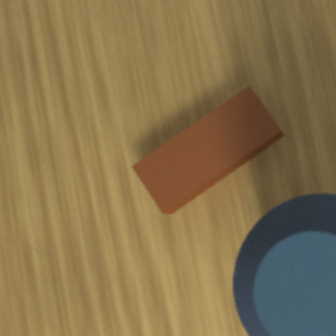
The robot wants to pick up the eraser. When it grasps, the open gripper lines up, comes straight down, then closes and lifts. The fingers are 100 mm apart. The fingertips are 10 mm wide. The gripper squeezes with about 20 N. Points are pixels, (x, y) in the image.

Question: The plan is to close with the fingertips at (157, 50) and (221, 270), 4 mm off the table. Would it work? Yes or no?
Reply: Yes
